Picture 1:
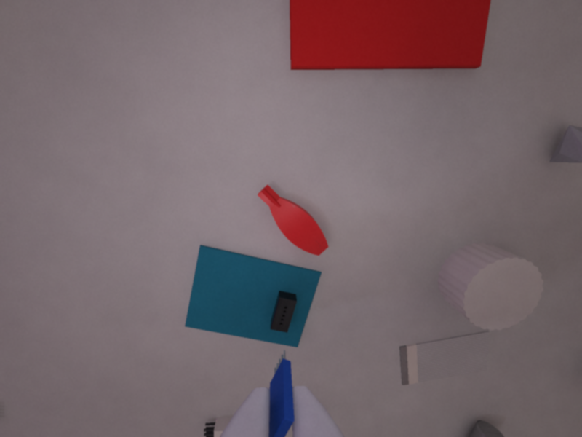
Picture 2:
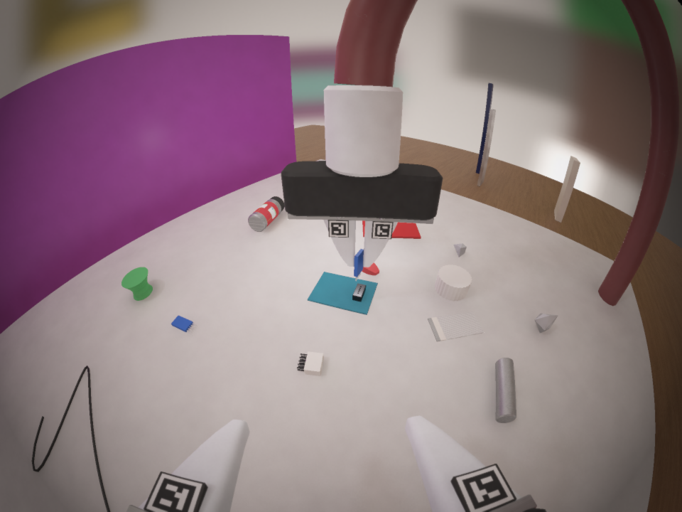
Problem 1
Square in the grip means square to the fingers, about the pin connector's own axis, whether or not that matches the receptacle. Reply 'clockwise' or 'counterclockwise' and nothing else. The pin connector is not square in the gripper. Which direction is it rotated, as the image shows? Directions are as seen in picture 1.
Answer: clockwise
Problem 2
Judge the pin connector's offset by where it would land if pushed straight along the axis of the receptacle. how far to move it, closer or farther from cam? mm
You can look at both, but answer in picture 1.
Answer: closer, 6.1 mm
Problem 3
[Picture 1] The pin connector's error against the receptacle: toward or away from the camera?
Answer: Away
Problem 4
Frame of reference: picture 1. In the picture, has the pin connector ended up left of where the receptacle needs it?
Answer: Yes
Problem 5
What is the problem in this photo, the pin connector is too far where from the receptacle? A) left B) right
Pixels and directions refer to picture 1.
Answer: A
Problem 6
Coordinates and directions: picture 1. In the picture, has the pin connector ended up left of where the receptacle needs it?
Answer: Yes
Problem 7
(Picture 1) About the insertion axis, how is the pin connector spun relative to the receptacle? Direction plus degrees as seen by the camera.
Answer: CW 10°
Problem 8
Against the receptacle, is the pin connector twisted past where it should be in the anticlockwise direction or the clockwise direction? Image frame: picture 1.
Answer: clockwise
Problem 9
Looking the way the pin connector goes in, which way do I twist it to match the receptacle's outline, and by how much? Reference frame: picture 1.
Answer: Counterclockwise, 10°
